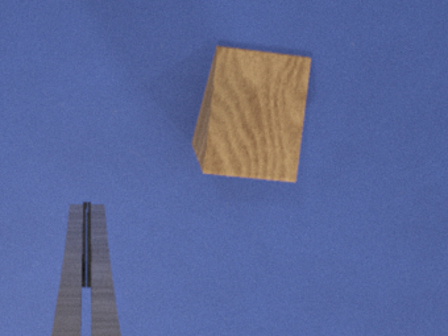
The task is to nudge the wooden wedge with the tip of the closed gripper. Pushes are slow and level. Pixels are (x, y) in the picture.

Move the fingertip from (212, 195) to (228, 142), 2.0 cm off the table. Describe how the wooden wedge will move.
It slides, and turns clockwise by about 10° (seen from above).
